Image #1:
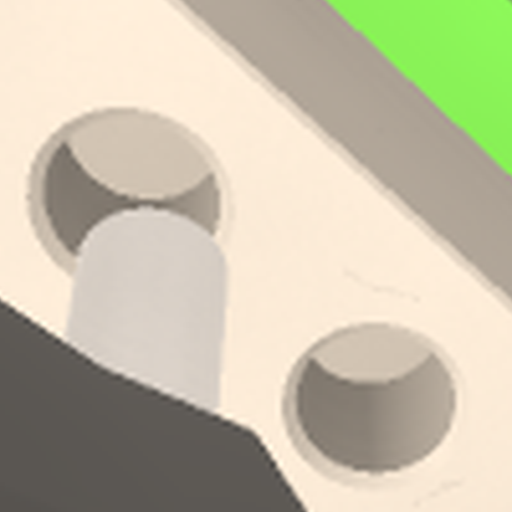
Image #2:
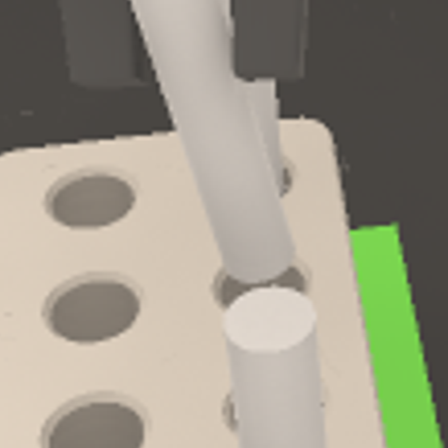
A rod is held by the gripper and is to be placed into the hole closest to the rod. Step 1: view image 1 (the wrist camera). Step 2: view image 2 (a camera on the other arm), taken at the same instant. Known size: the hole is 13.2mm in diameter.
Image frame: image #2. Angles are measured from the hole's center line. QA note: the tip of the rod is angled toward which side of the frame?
Right
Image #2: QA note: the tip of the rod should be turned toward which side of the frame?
Left
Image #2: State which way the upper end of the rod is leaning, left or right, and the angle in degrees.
Left, 8 degrees
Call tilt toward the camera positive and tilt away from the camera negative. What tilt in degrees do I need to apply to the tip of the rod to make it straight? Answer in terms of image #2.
+5°
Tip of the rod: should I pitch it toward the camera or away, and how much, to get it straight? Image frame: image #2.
Toward, 5°
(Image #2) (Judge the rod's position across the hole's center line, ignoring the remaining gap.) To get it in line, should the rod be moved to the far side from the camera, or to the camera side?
To the far side from the camera, 2.7 mm.
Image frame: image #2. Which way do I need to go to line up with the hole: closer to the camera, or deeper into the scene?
Deeper into the scene.
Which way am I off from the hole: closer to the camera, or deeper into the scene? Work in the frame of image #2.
Closer to the camera.
